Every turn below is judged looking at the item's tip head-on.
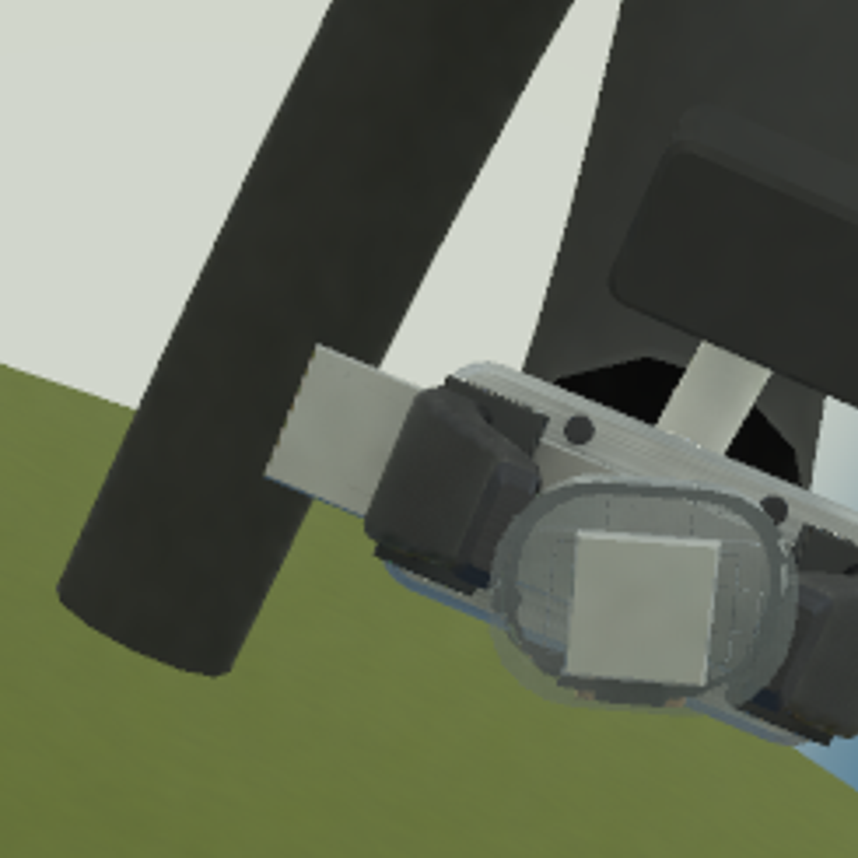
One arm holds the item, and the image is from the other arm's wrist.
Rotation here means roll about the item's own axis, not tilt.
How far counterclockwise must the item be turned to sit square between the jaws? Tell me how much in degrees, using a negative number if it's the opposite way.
-18
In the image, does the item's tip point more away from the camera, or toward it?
toward
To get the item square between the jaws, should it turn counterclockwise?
no
